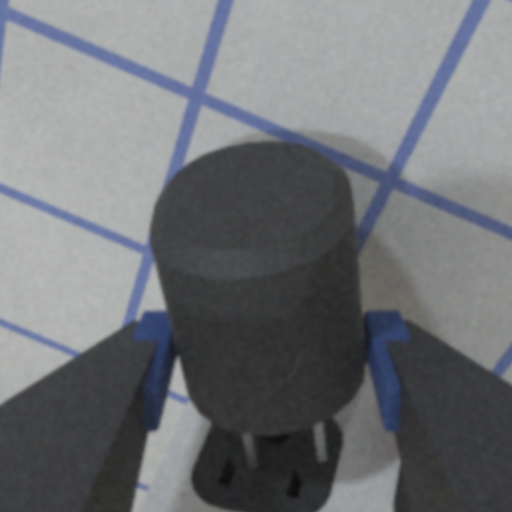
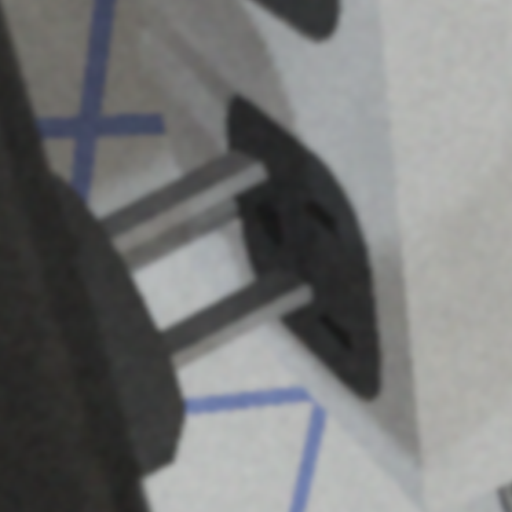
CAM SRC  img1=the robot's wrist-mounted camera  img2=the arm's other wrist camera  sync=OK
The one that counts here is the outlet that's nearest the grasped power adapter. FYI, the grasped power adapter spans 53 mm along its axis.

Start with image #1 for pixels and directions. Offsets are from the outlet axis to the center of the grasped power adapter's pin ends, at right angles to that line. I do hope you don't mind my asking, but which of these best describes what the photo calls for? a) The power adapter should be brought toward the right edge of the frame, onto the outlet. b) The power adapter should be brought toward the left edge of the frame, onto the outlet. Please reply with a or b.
b
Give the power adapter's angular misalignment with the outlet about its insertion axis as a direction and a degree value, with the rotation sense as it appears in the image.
anticlockwise 14 deg
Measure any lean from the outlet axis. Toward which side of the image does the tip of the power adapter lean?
Right
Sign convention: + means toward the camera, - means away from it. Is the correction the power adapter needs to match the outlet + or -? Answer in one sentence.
The correction is +.
